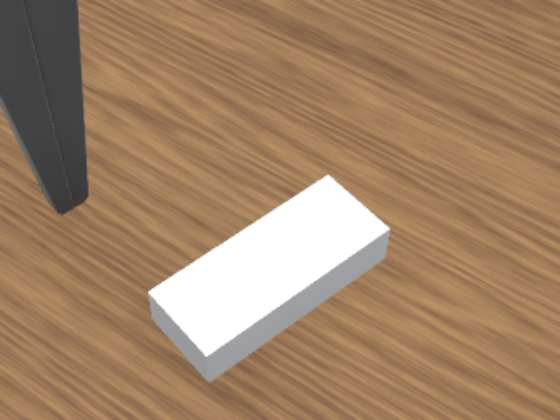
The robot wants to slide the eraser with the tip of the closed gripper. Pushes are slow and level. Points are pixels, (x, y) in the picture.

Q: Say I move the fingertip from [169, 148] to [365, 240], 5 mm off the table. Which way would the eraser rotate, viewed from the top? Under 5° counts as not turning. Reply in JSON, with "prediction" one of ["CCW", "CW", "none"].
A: {"prediction": "CW"}
